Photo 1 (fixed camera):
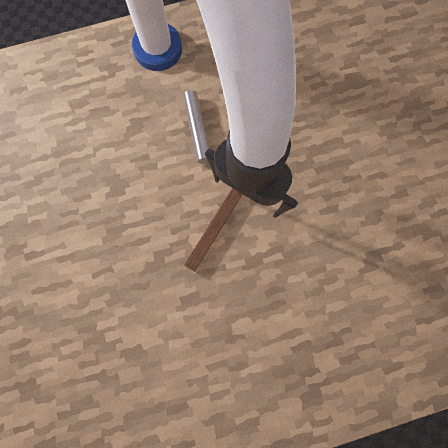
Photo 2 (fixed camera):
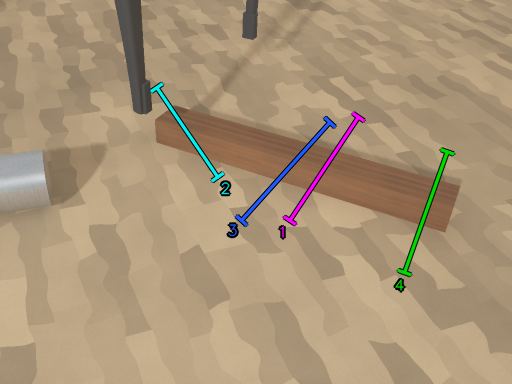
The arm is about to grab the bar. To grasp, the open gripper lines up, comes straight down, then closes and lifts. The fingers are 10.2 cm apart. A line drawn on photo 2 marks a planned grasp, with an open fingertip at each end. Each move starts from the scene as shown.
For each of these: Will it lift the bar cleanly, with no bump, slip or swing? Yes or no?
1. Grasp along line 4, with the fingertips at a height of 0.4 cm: Yes
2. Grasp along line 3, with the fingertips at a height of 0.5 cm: Yes
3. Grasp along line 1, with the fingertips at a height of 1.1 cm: Yes
